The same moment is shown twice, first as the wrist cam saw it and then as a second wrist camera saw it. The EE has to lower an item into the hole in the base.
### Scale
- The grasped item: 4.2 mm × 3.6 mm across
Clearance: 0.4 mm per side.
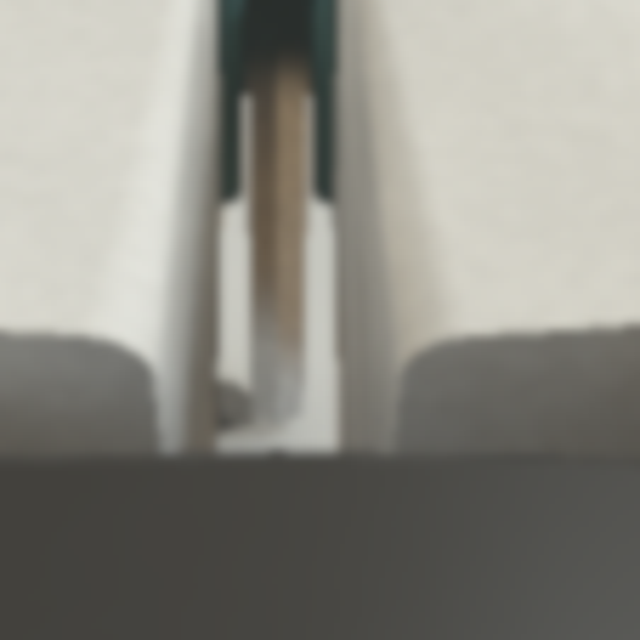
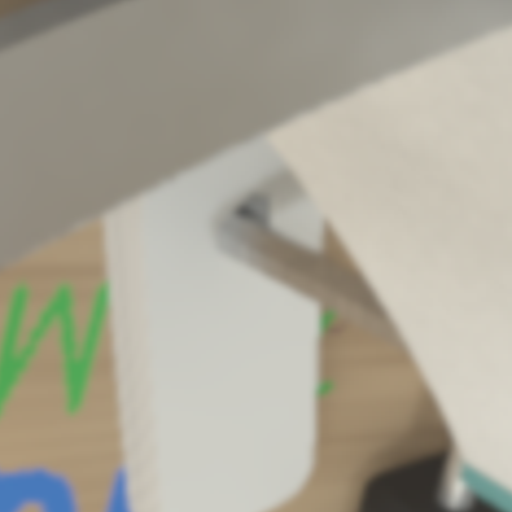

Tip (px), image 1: (277, 404)
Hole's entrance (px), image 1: (223, 405)
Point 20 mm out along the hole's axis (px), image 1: (250, 233)
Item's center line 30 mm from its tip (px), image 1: (277, 117)
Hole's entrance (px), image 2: (253, 217)
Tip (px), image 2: (230, 231)
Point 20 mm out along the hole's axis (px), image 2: (402, 310)
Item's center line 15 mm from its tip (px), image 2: (354, 296)
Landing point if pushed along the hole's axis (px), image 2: (220, 225)
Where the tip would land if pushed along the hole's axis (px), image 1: (275, 415)
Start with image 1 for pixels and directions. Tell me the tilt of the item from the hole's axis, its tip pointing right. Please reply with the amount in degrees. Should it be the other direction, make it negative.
6
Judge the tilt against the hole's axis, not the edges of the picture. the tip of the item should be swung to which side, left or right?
left
